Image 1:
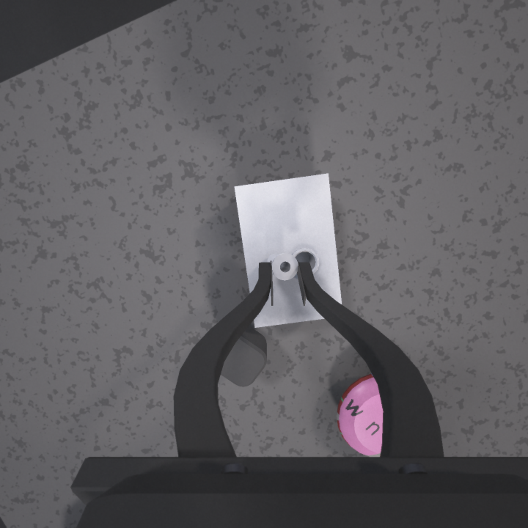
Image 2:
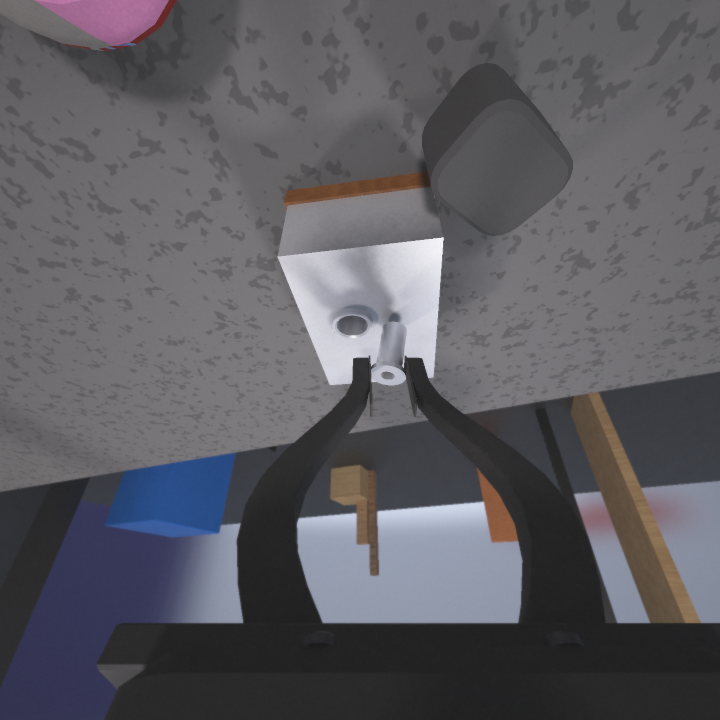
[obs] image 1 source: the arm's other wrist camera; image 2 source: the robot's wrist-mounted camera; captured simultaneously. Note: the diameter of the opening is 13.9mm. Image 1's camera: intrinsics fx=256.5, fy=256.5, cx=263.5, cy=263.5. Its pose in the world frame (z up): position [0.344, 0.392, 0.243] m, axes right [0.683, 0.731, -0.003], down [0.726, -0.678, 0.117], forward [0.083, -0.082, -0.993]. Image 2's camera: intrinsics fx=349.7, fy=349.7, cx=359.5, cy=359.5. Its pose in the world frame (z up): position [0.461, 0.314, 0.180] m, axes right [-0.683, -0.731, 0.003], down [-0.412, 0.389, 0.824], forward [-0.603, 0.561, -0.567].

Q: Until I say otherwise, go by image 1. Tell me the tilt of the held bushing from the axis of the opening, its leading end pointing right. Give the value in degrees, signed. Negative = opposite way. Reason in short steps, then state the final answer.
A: Leading end at [275, 261]
20 mm back along its center line: [283, 265]
If it were straight, that would be at [277, 265]
The difference has a component of 6.2 px right
At about 1.79 px/mm, that's 6.2 / 1.79 = 3.5 mm
Its tail end leans asin(3.5 / 20) = 10° that way, so its leading end points left
So: -10
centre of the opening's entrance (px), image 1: [304, 262]
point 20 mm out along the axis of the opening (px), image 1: [310, 266]
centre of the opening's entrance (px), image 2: [352, 327]
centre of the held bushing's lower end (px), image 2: [394, 329]
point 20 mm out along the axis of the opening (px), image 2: [351, 364]
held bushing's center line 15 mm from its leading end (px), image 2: [390, 356]
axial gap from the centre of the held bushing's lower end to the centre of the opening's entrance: 1.1 mm
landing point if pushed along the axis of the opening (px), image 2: [394, 328]
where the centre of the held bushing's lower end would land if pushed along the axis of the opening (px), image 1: [275, 261]
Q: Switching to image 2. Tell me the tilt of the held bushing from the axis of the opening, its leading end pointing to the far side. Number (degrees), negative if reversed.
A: 1
